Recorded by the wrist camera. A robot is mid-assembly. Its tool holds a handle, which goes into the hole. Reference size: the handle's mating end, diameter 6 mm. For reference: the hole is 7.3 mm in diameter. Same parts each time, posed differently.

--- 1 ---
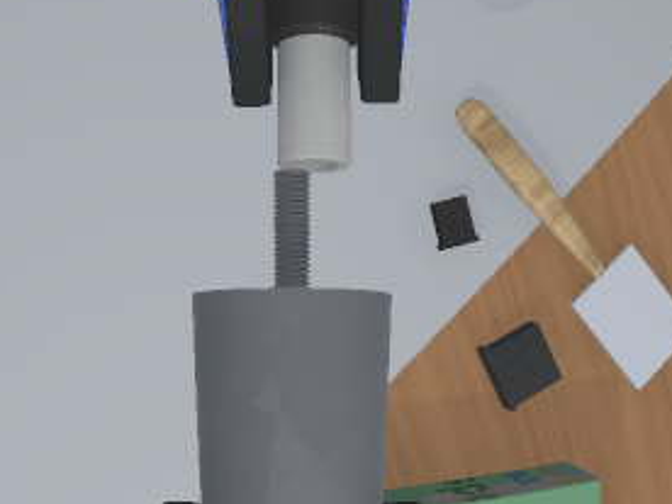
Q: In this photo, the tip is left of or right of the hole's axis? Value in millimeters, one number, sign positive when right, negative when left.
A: -3.6
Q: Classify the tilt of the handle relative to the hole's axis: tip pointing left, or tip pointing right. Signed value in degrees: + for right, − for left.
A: 0
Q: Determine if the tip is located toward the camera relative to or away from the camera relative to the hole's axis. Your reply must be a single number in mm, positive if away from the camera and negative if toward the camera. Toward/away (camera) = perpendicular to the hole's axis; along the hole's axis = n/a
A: -2.9
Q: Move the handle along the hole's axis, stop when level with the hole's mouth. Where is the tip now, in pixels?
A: (292, 162)

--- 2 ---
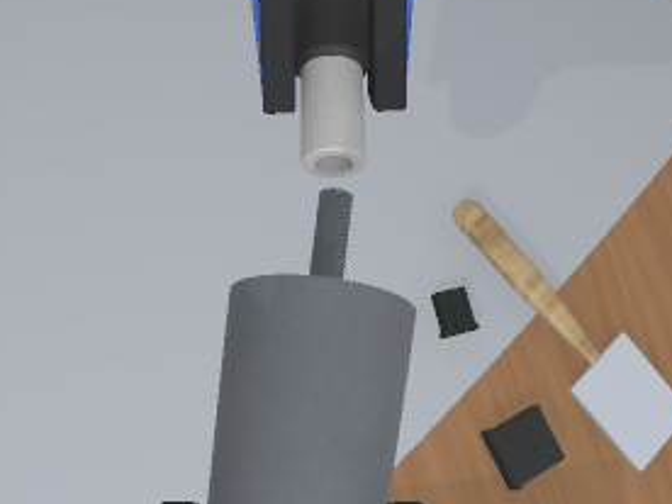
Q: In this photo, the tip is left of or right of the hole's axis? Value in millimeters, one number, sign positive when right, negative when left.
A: 0.3
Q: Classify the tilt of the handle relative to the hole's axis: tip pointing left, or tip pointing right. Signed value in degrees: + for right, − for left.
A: 8
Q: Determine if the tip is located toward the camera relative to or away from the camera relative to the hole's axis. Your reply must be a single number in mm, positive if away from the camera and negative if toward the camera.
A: -8.7
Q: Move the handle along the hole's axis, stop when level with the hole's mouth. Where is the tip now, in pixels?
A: (335, 142)

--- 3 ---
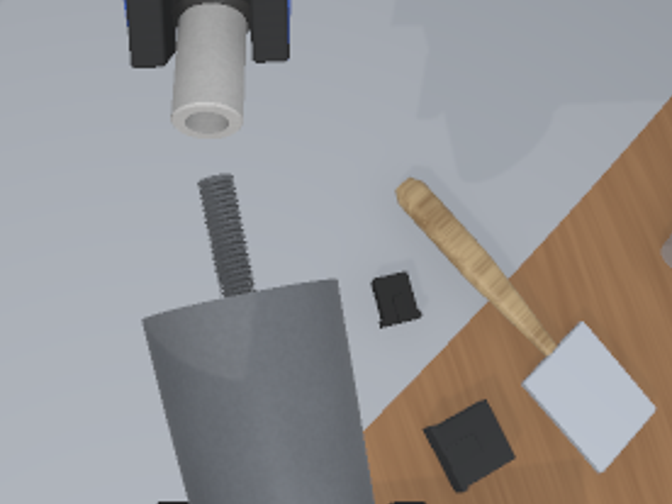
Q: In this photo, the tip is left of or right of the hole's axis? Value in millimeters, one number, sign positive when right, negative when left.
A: 1.8
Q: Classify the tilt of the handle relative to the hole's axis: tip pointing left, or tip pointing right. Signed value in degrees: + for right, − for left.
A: -13
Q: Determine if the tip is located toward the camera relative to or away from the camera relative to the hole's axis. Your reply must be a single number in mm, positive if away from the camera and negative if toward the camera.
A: -3.0
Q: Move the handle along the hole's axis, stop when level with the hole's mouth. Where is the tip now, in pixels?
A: (218, 114)
